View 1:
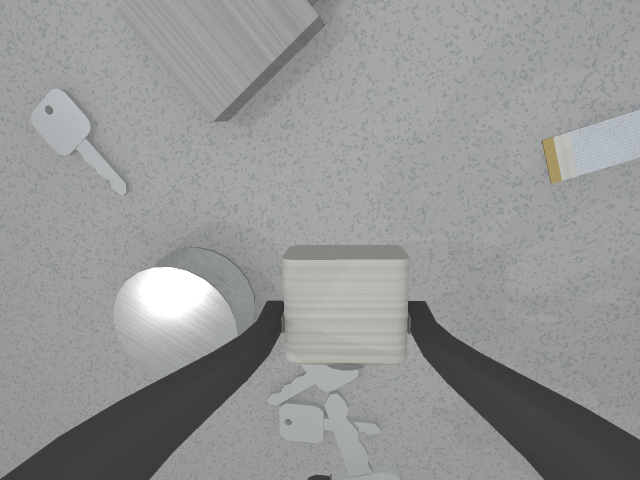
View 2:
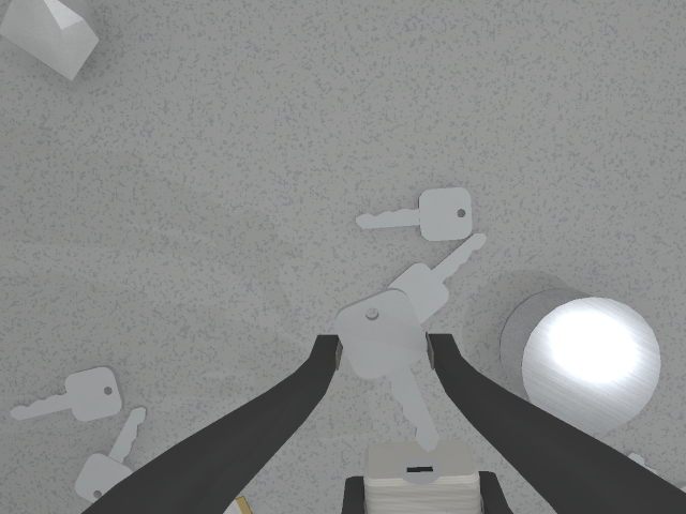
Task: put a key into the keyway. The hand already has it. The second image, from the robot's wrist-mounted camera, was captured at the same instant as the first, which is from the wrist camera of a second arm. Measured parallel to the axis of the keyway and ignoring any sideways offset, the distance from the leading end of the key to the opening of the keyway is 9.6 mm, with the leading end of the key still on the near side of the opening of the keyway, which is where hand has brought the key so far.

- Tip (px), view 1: [333, 392]
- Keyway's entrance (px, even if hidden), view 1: [345, 359]
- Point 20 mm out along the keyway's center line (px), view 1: [346, 417]
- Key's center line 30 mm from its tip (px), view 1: [362, 473]
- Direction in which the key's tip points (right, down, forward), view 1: [-0.31, -0.94, -0.16]
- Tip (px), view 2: [430, 448]
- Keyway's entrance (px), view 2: [419, 469]
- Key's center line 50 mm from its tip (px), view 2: [370, 308]
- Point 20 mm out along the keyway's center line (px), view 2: [415, 414]
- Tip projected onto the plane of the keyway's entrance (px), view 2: [432, 474]
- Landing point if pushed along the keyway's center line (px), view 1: [333, 363]

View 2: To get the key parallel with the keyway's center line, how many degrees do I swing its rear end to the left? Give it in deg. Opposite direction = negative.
-17

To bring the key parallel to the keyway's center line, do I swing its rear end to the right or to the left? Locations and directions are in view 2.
Right

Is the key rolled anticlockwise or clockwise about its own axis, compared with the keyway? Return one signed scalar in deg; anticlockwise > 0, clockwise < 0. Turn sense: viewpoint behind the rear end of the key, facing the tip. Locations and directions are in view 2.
5

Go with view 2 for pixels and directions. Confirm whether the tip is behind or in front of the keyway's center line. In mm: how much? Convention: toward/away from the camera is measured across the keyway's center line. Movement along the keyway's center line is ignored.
In front, 3 mm

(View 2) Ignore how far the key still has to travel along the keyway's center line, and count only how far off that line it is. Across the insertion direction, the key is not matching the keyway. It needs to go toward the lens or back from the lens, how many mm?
Back from the lens, 3 mm.

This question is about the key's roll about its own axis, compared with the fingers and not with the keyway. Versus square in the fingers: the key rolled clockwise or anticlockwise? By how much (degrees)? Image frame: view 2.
Anticlockwise, 5°
